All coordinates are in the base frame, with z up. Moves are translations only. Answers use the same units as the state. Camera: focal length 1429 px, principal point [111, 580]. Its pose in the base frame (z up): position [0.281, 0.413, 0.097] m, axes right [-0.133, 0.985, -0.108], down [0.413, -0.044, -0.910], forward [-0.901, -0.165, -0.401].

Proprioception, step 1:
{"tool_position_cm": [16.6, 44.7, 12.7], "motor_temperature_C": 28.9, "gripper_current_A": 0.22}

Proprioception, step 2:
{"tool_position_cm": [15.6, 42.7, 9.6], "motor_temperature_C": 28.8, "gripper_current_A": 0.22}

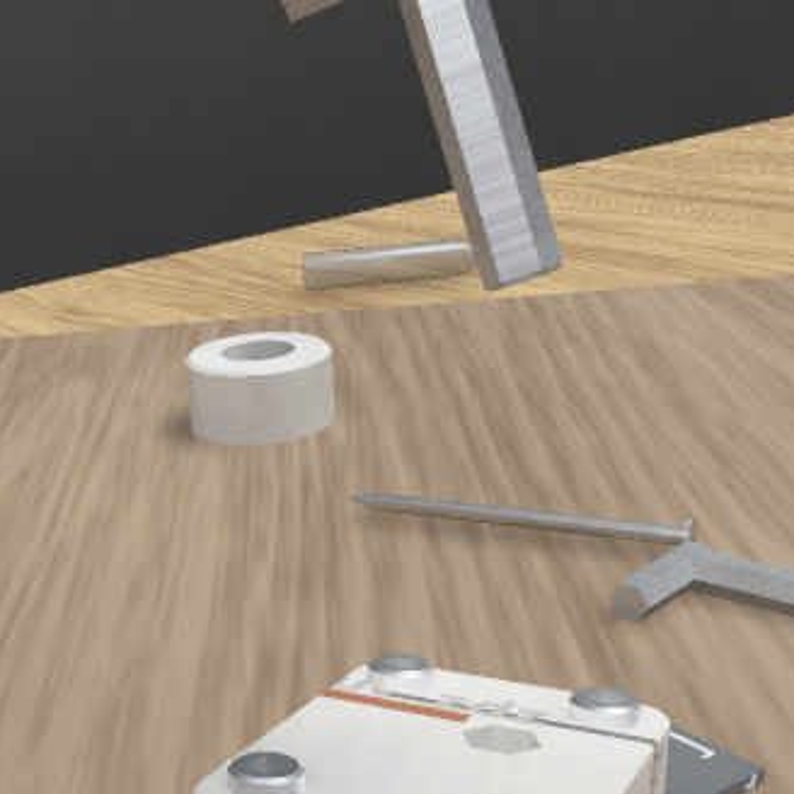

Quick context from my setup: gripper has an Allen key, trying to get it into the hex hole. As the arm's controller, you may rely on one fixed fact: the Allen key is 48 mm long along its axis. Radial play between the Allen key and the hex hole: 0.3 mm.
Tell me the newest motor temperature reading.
28.8 C
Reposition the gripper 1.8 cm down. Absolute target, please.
[15.6, 42.7, 7.8]
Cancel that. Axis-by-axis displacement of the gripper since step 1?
[-1.0, -2.0, -3.1]
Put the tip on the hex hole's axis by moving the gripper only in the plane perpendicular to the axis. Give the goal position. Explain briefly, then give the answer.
Now at [15.6, 42.7, 9.6]
Move by [-0.1, 0.0, 0.0]
x: 15.6 - 0.1 = 15.5
y: 42.7 + 0.0 = 42.7
z: 9.6 + 0.0 = 9.6
Final answer: [15.5, 42.7, 9.6]
